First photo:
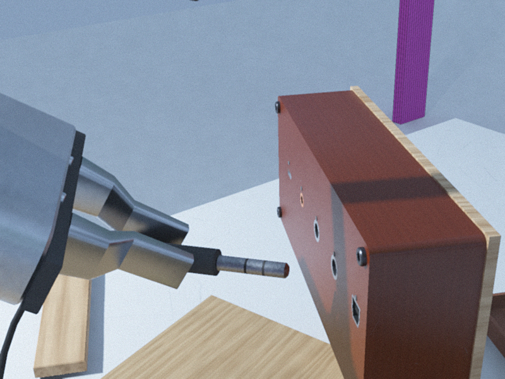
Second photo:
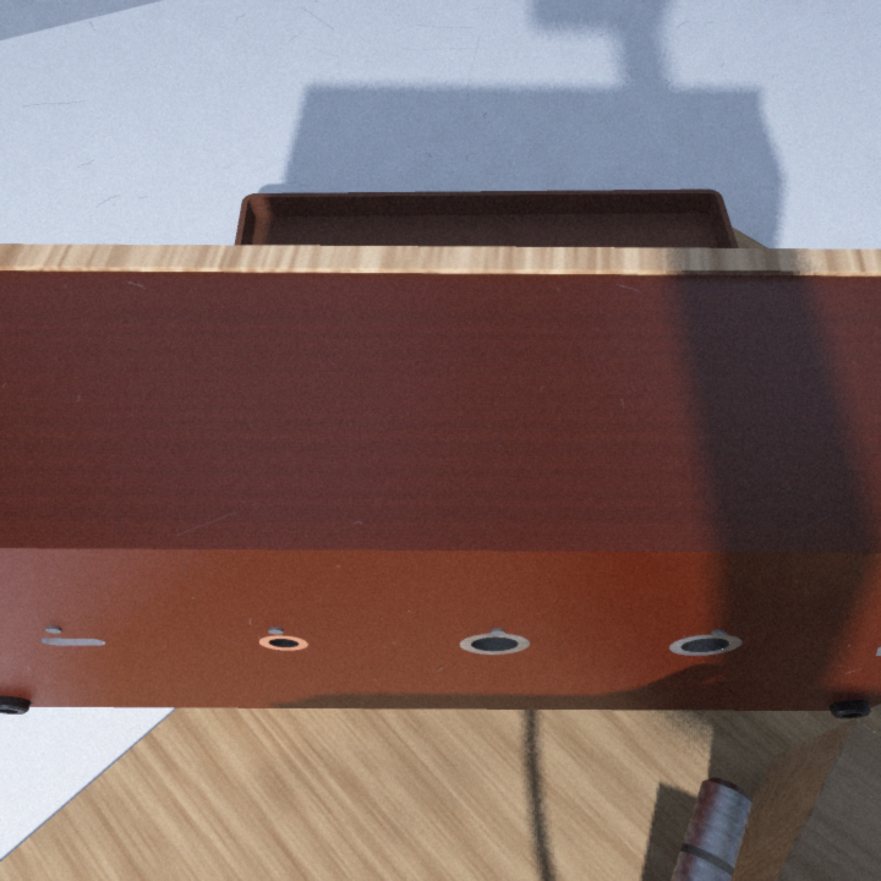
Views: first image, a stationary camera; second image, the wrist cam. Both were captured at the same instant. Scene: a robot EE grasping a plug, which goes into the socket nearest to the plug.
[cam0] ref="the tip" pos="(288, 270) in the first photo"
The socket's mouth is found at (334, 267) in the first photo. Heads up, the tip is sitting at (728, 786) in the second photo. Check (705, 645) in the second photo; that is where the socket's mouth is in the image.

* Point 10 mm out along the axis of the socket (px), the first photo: (309, 270)
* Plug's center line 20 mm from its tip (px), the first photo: (240, 265)
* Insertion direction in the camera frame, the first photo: [0.99, -0.09, 0.12]
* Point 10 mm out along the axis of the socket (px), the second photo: (718, 718)
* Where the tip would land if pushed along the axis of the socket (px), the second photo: (703, 644)
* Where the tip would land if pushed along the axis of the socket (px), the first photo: (334, 265)

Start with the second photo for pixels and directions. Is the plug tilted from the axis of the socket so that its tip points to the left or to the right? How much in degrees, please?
26 degrees right

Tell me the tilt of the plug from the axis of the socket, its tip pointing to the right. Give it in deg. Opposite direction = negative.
26
